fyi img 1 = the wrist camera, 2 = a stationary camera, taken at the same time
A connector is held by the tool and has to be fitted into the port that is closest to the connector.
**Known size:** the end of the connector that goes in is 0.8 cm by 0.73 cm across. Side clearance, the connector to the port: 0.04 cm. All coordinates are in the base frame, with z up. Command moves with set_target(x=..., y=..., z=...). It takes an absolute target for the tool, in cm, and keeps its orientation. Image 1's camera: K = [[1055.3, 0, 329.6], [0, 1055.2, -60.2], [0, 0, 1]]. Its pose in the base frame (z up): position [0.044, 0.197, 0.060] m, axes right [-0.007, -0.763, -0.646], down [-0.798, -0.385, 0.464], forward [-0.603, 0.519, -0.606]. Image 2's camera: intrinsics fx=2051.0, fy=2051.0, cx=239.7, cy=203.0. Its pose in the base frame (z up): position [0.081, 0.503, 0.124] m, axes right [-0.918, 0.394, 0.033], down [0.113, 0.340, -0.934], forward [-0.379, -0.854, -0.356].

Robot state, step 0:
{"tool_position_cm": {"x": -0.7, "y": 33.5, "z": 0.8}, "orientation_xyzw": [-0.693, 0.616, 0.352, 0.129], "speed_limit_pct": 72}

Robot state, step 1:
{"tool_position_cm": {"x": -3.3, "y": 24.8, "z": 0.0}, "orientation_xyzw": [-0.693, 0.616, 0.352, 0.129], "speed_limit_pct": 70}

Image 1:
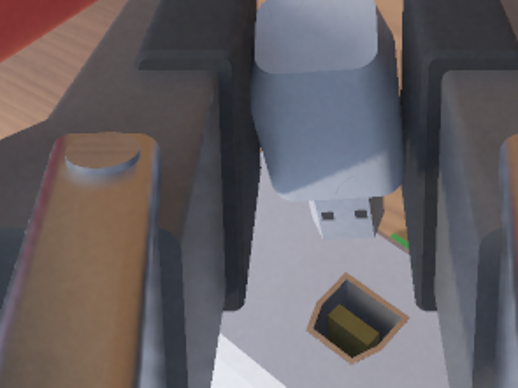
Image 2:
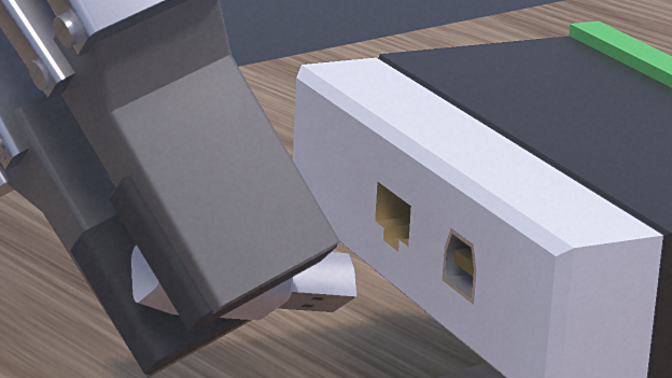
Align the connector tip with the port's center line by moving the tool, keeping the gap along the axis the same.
set_target(x=-3.3, y=24.7, z=0.0)
